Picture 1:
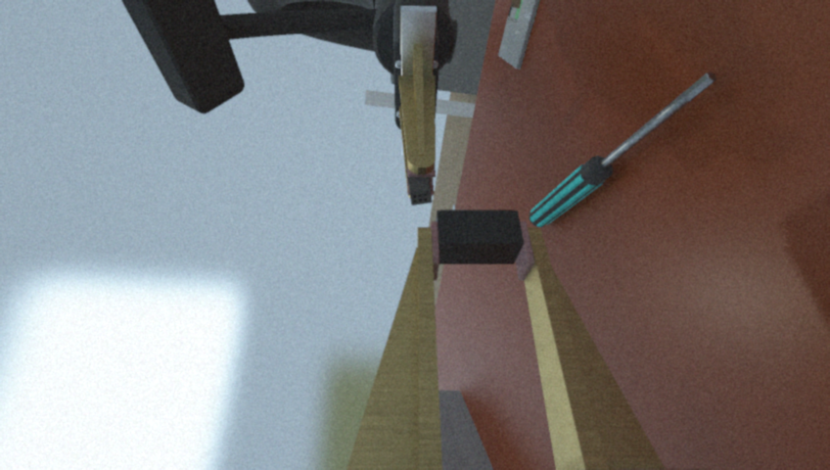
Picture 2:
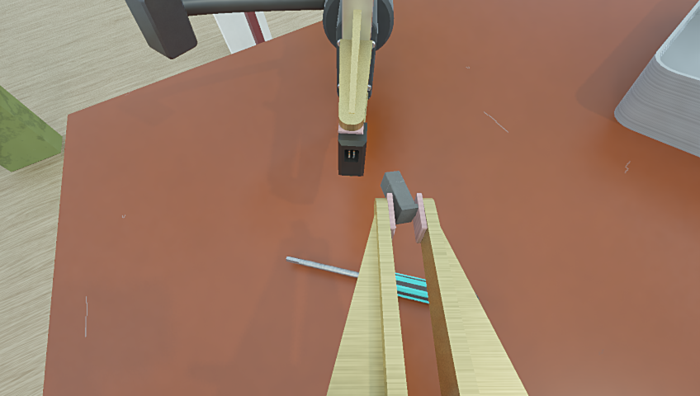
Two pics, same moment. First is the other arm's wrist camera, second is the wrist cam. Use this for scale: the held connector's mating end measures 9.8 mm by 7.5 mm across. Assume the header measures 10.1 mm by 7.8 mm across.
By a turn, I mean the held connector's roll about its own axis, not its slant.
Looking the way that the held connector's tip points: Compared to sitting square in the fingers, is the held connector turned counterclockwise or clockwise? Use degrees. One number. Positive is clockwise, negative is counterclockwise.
8.2
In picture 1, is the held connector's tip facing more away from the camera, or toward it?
Toward
